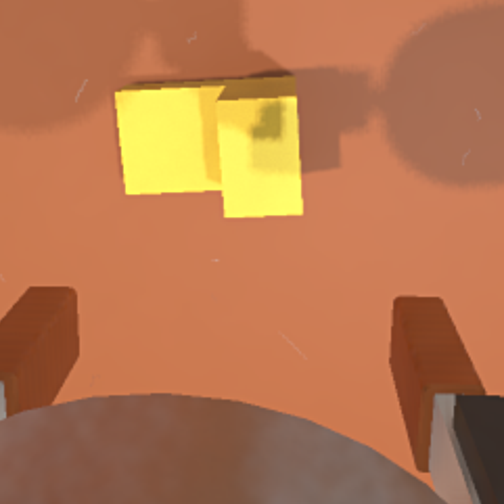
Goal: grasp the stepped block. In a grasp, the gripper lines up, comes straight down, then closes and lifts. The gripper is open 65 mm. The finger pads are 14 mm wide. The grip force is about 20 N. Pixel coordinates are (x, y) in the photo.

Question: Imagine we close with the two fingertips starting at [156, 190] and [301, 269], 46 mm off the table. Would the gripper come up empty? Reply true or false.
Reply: true
